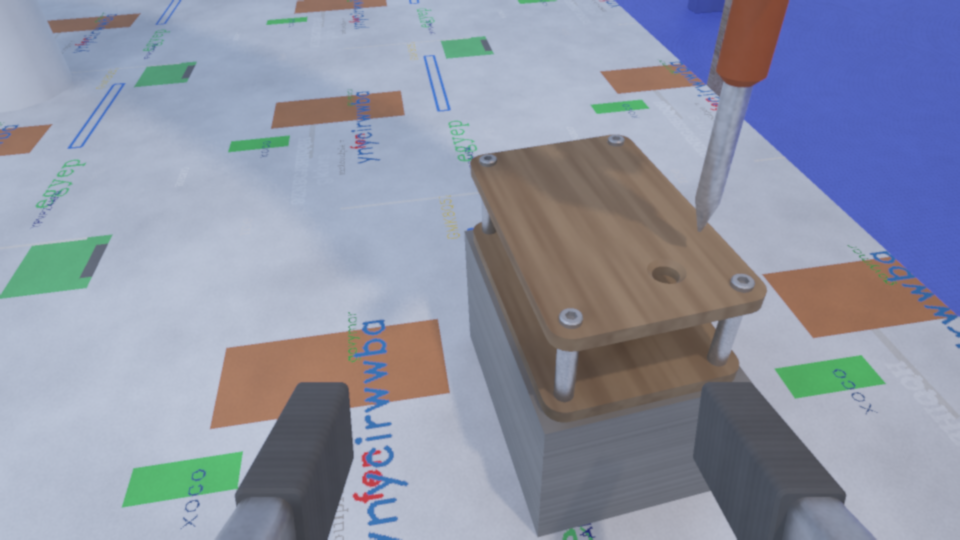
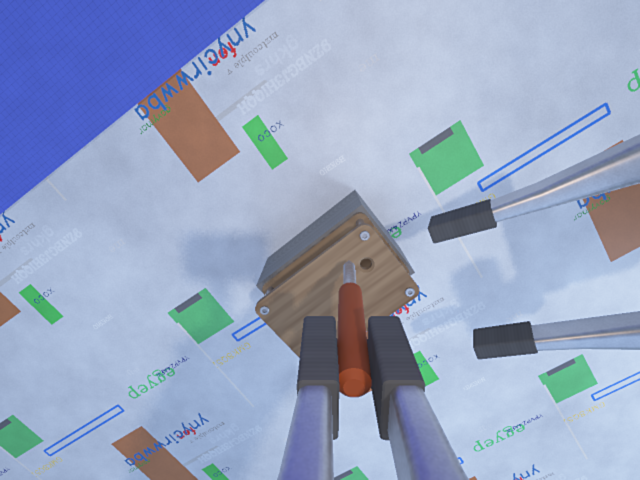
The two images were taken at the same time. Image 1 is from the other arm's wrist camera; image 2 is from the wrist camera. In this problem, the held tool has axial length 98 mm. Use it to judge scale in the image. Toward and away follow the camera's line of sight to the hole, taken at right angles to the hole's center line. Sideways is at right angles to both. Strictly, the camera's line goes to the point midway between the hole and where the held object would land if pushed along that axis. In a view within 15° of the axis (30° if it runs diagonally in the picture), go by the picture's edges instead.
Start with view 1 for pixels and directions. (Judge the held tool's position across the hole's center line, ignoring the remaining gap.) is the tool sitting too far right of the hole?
yes
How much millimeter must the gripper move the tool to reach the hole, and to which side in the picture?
5.1 mm to the left
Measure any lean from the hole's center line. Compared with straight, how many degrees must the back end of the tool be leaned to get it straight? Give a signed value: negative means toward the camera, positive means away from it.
-2.8°
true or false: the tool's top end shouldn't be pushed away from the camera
true
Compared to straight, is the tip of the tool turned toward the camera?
Yes
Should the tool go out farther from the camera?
No
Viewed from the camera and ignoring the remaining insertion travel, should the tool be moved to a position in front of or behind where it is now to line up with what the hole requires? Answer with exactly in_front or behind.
in_front
